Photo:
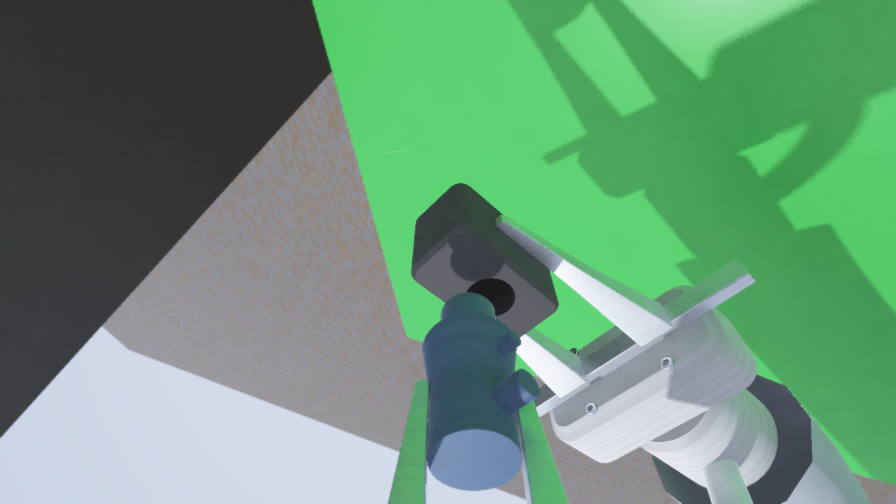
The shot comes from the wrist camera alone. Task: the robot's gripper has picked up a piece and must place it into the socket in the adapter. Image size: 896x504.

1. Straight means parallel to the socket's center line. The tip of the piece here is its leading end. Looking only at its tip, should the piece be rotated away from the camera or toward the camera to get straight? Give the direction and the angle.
Toward the camera, 3°
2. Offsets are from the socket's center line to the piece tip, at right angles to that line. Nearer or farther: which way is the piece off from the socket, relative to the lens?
Nearer
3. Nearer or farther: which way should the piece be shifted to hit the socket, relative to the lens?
Farther
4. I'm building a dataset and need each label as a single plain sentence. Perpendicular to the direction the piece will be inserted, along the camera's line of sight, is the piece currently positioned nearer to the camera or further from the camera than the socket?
It is positioned nearer to the camera.
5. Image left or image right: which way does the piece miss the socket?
Image left
